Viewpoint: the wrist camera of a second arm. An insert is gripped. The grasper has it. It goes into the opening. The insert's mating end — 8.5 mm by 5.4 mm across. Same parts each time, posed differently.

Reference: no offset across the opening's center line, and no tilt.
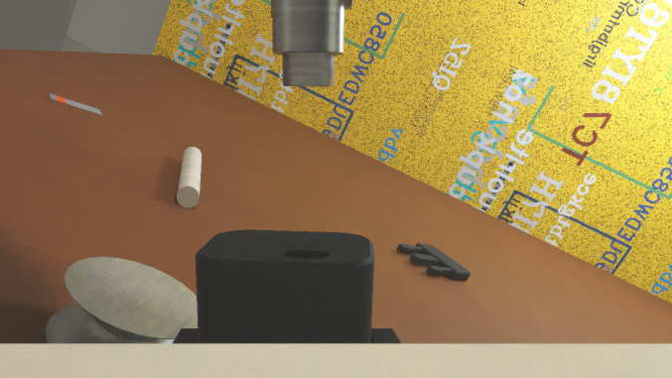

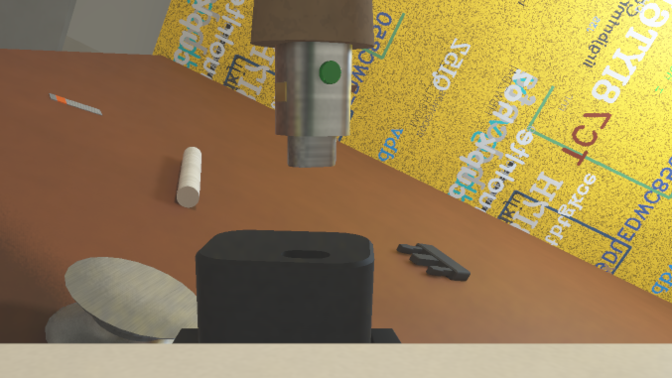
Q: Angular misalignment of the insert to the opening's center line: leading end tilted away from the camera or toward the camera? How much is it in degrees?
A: Toward, 1 degree
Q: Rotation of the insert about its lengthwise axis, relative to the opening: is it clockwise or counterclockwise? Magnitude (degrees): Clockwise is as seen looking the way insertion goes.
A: Counterclockwise, 32 degrees
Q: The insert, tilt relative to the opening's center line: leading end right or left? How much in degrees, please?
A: 0 degrees
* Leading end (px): (311, 165)
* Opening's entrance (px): (305, 254)

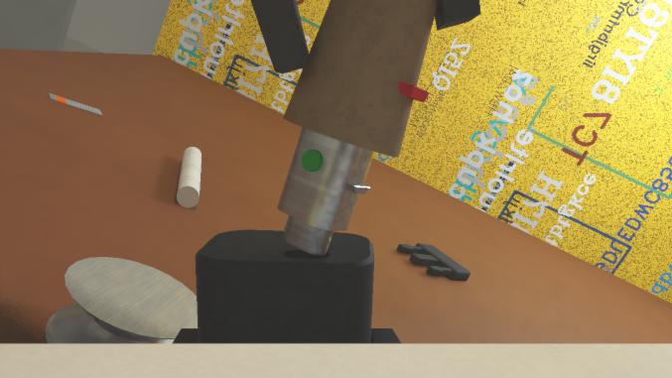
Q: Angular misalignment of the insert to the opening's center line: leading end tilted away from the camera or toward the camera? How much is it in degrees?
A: Away, 1 degree
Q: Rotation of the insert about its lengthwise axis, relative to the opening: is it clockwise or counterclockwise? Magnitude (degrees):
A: Clockwise, 30 degrees
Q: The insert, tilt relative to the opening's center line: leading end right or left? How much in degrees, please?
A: Left, 17 degrees
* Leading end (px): (303, 246)
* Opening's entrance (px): (305, 254)

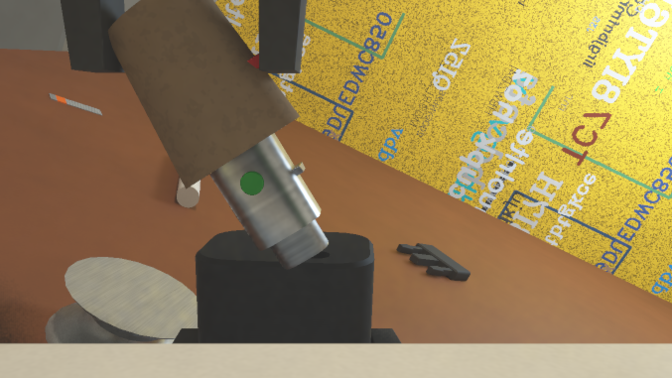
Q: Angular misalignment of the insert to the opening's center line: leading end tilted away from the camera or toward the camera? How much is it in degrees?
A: Toward, 1 degree
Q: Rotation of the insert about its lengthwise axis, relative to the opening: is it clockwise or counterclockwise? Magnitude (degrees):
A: Counterclockwise, 1 degree
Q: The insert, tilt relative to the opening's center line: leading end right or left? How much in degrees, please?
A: Right, 32 degrees
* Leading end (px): (306, 256)
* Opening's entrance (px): (305, 254)

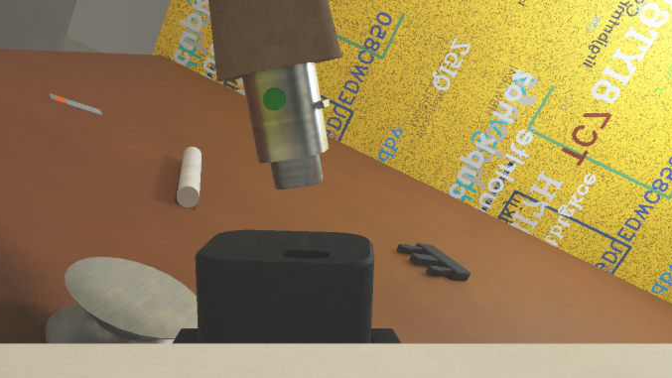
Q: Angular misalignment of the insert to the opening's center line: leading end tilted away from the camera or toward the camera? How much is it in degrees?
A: Away, 1 degree
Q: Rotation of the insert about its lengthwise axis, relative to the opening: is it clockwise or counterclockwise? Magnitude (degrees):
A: Clockwise, 8 degrees
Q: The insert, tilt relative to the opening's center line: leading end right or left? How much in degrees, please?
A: Right, 11 degrees
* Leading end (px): (299, 185)
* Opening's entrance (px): (305, 254)

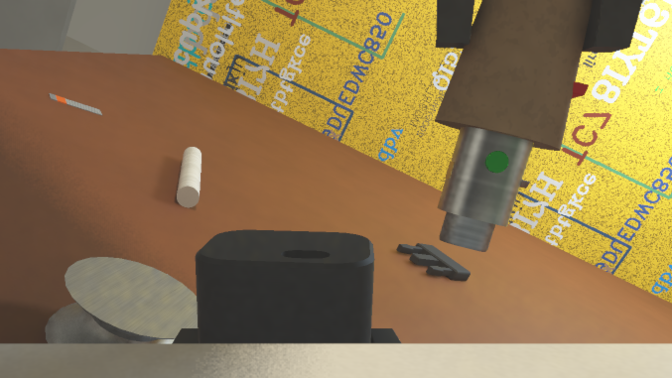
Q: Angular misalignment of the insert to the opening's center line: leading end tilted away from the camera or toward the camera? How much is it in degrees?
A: Toward, 6 degrees
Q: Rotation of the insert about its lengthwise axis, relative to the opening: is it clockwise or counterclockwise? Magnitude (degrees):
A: Counterclockwise, 1 degree
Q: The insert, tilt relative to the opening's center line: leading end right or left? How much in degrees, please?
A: Left, 13 degrees
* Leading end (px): (462, 245)
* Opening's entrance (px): (305, 254)
